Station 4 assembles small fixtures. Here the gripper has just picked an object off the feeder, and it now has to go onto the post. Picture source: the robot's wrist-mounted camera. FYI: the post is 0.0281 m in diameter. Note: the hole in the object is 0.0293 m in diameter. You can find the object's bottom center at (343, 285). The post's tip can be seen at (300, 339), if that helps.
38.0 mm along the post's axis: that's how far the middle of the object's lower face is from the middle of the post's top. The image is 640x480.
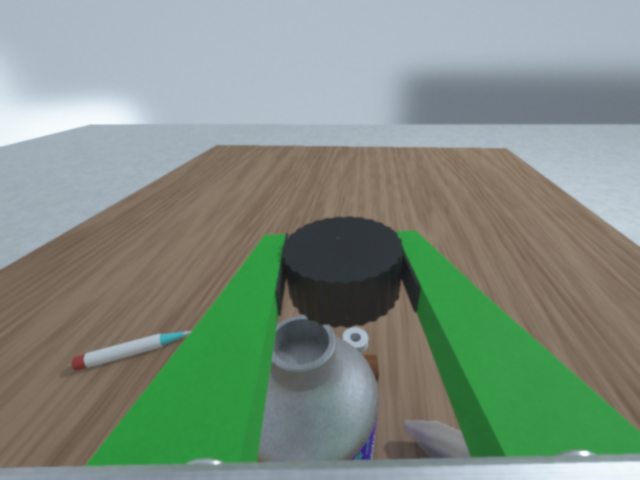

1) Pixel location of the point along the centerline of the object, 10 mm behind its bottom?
(342, 258)

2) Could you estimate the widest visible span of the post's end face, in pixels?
67

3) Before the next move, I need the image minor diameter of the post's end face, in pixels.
53

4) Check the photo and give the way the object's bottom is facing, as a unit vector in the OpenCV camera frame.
[0.08, 0.85, 0.53]

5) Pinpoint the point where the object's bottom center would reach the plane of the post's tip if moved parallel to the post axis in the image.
(342, 366)

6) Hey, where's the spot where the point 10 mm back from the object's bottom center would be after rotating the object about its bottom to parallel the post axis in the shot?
(344, 258)

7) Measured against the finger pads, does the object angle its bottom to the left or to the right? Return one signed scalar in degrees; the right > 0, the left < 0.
3

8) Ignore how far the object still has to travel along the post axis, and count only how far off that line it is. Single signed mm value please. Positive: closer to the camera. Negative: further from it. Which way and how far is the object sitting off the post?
13.3

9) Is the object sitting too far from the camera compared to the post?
No

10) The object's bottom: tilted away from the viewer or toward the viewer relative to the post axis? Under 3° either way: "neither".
neither
